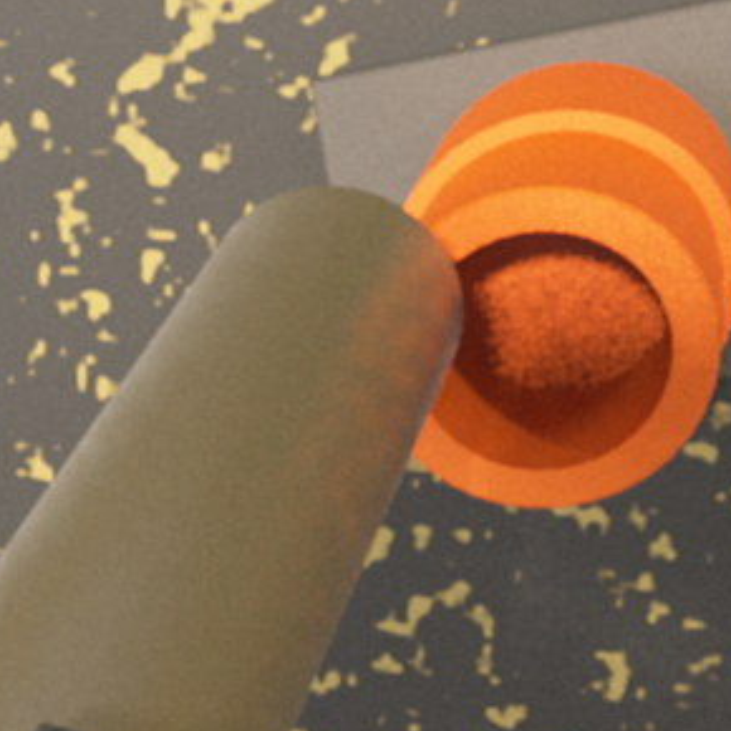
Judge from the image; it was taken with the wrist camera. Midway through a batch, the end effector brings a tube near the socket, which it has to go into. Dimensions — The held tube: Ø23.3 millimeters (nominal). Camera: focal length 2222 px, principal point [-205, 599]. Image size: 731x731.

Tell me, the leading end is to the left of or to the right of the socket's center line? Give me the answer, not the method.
left
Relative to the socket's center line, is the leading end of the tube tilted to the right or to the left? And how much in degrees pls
1° right
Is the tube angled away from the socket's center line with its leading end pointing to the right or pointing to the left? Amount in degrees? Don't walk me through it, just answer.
1° right
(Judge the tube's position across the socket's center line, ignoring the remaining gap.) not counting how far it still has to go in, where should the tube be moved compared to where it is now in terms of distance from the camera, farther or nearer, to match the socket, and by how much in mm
farther, 1.2 mm
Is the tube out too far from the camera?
No
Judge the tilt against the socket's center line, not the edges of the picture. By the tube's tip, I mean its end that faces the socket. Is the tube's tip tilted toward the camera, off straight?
Yes.
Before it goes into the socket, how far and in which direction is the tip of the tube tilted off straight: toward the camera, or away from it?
8° toward the camera
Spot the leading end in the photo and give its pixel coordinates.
[331, 308]
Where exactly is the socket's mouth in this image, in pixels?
[539, 353]
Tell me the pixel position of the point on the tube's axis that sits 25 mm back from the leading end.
[266, 424]
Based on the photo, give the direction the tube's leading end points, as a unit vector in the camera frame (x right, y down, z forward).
[0.40, -0.48, 0.78]
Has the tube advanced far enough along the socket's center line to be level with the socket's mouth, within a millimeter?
no
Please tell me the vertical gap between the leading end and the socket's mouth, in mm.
13.6
